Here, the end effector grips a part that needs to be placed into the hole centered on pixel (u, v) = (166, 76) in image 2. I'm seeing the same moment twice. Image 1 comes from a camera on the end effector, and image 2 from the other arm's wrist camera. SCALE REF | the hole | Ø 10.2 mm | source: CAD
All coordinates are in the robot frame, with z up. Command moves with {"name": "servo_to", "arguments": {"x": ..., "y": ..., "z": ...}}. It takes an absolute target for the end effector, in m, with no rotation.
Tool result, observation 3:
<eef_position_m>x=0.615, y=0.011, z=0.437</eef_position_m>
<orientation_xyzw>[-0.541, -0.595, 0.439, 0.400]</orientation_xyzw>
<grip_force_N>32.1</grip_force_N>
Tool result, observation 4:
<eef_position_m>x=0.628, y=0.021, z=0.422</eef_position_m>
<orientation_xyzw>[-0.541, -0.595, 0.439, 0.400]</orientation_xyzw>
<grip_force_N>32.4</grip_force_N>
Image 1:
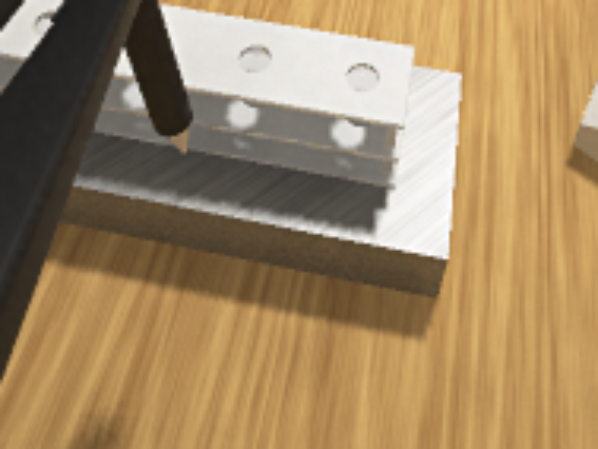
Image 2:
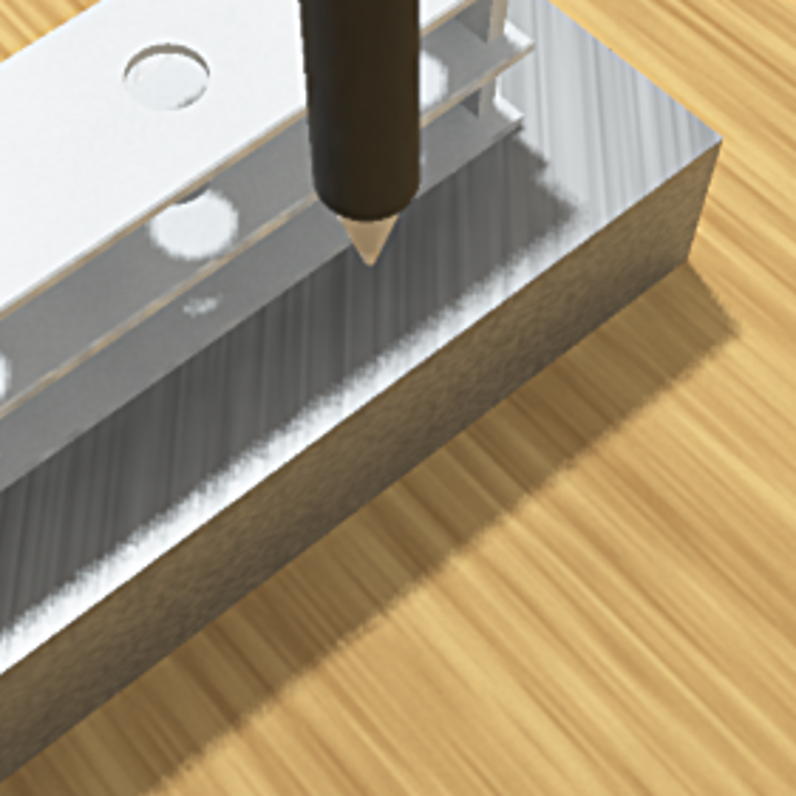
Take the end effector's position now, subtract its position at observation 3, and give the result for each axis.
x=0.013, y=0.010, z=-0.015

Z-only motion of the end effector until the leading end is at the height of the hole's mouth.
{"name": "servo_to", "arguments": {"x": 0.628, "y": 0.021, "z": 0.406}}

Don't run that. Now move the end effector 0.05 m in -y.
{"name": "servo_to", "arguments": {"x": 0.628, "y": -0.029, "z": 0.422}}
